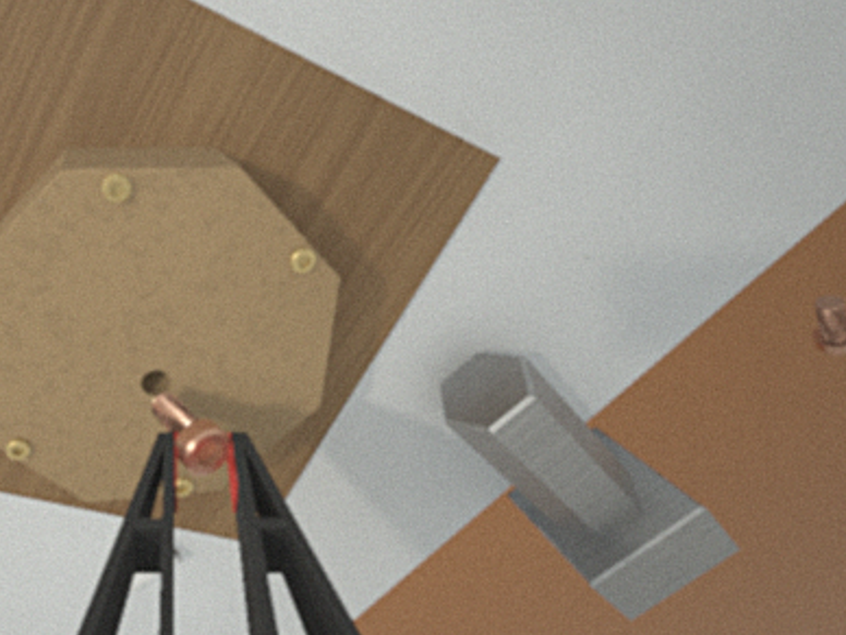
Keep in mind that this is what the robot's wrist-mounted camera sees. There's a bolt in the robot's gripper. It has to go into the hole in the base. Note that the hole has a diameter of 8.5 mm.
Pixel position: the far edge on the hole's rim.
(158, 395)

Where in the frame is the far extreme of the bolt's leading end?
(166, 416)

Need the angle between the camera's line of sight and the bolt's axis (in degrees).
37 degrees

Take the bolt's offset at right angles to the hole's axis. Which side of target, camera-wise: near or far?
Far.

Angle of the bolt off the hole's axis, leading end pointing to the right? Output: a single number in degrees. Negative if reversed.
-18

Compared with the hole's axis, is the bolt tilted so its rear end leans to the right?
Yes

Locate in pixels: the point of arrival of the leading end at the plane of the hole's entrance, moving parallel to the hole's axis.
(160, 389)

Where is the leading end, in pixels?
(164, 404)

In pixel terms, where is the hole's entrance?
(155, 383)

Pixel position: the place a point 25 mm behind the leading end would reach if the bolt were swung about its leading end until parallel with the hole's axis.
(177, 467)

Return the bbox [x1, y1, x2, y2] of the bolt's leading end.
[151, 391, 176, 417]

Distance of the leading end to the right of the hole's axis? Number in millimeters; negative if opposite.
1.1

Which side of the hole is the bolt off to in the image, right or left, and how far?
Right, 1.1 mm
